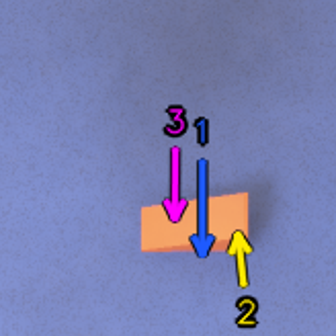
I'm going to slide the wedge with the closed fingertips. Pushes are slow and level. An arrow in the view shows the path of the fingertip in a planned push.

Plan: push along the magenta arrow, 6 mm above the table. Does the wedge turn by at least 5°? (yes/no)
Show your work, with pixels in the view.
The push goes from (175, 149) to (174, 218).
In the view, it goes mostly down.
The center of mass is at (208, 224).
The push's line passes left of the center of mass.
Pushing down, left of the center of mass, turns it counterclockwise.
Answer: yes
